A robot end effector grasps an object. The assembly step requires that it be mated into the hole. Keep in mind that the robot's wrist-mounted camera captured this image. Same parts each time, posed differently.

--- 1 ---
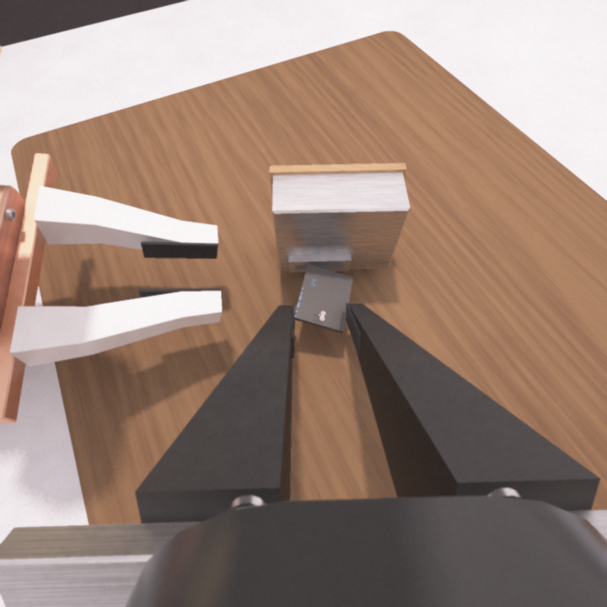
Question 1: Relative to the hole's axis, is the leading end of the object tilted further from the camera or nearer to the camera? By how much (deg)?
5° further
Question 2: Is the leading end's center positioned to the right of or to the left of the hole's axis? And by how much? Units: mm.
5.2 mm right
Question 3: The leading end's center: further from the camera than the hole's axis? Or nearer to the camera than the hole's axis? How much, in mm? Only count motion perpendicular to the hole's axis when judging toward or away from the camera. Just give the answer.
0.7 mm further
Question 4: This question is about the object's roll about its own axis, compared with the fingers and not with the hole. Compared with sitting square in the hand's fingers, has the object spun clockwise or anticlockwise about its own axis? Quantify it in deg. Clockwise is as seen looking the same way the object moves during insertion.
12° clockwise
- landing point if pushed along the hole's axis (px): x=329, y=266

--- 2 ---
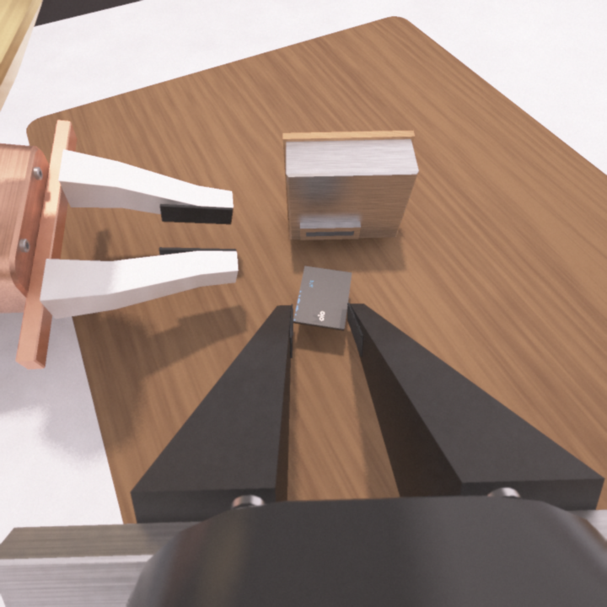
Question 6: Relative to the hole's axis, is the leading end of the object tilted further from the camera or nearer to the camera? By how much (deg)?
2° further
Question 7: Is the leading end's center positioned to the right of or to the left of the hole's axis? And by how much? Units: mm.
2.3 mm left
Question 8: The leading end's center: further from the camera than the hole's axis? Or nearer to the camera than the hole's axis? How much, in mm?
1.8 mm further
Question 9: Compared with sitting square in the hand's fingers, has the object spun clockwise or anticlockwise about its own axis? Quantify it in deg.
0°
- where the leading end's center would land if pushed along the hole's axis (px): x=325, y=236

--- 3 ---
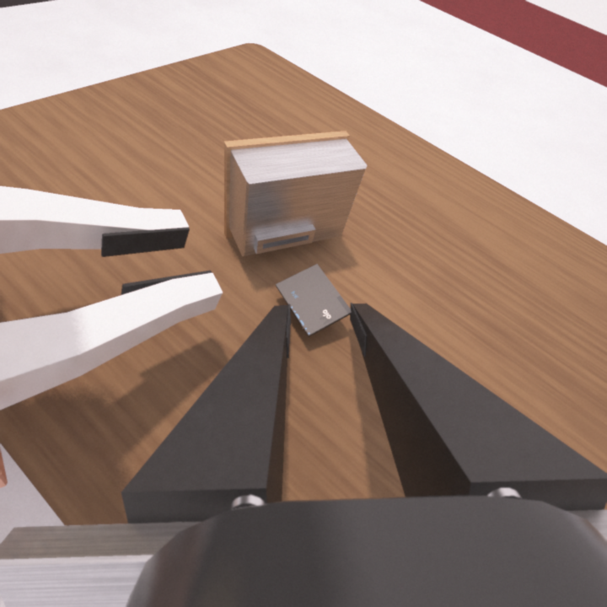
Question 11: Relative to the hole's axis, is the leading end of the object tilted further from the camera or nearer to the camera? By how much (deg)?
3° nearer
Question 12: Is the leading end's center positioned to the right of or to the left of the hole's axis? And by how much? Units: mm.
3.2 mm left
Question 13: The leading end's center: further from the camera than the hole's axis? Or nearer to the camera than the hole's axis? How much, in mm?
6.1 mm further
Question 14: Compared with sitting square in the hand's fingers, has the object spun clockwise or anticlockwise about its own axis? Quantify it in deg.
0°
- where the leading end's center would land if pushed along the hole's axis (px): x=284, y=251

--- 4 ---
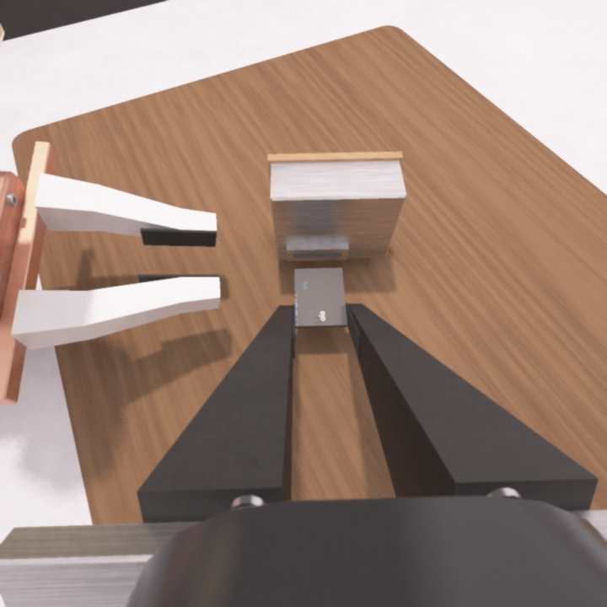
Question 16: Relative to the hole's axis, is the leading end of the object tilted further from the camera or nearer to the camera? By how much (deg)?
0°
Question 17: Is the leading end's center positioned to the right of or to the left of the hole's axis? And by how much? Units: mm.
0.0 mm
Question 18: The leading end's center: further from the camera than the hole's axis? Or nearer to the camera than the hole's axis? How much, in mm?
0.0 mm
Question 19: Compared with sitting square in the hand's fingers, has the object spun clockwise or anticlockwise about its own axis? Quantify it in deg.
0°
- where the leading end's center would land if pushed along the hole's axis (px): x=317, y=255
